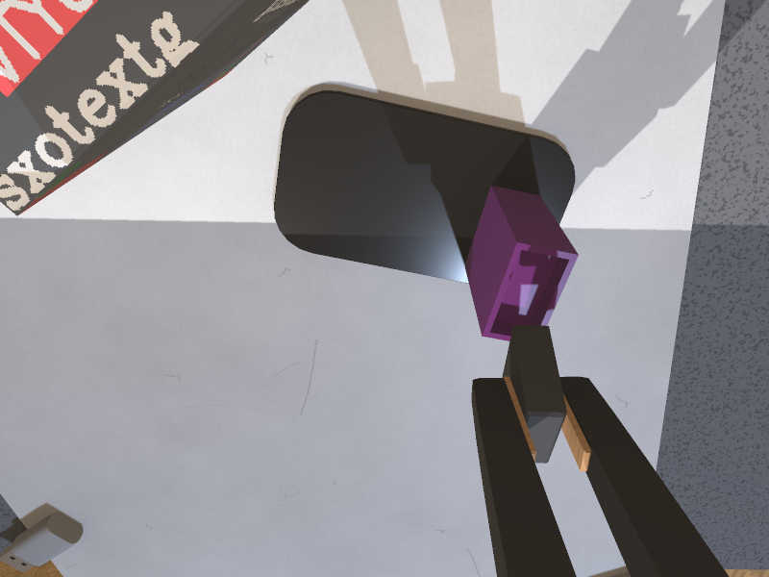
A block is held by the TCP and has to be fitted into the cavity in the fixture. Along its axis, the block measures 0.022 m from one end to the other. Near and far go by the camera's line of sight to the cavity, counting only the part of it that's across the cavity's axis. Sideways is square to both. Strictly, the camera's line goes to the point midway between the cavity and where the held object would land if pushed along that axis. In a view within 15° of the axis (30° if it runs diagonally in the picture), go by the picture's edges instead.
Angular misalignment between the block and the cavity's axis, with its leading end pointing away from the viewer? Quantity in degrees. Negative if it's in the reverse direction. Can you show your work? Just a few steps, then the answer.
If it were straight, the block would be seen about 39° from end-on
It's seen about 52° from end-on
Its back end leans 52 - 39 = 13° away from the viewer, so its leading end points toward the viewer
Answer: -13
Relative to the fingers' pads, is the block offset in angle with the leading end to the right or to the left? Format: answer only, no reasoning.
right
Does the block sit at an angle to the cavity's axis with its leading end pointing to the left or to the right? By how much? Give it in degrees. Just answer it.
right, 8°
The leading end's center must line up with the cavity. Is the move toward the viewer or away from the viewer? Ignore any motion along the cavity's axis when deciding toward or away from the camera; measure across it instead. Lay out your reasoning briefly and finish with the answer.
Leading end at [523, 350], cavity at [528, 297]
Gap along the axis ≈ 6.5 mm
Pushed straight in, it lands at [517, 333]
Its miss has a component of 30.9 px away from the viewer
Scale that way ≈ 3.63 px/mm
Offset = 30.9 / 3.63 = 8.5 mm
Answer: toward
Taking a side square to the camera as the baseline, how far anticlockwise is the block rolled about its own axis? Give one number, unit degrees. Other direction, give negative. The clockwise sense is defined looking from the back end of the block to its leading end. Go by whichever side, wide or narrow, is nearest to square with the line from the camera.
-14
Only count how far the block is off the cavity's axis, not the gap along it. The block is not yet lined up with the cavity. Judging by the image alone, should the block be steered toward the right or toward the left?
Toward the right
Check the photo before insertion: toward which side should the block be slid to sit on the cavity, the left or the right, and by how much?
The right, 4.9 mm
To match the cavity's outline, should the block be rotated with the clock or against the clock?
with
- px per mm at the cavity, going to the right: 4.7
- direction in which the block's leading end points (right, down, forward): [0.06, -0.70, 0.71]
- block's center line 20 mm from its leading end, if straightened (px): [546, 415]
